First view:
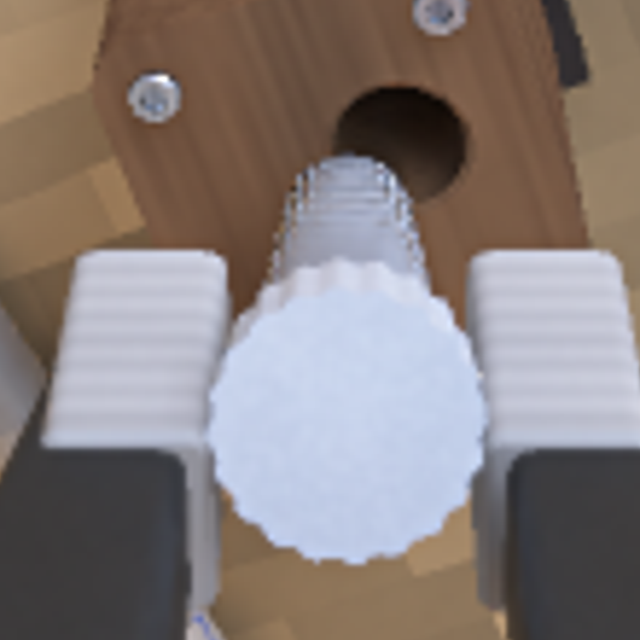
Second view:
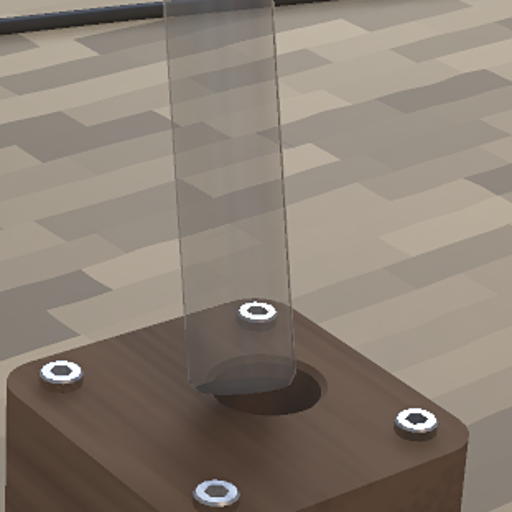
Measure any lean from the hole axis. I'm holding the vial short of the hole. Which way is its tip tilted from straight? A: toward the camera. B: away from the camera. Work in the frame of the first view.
B

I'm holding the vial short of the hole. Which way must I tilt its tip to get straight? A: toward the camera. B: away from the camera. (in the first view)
A

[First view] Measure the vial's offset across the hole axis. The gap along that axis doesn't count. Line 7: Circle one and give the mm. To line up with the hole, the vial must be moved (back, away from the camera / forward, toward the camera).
Forward, toward the camera, 5 mm

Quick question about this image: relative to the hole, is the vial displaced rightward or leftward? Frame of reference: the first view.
It's displaced leftward.

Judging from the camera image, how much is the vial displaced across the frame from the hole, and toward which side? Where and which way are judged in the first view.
5 mm toward the left
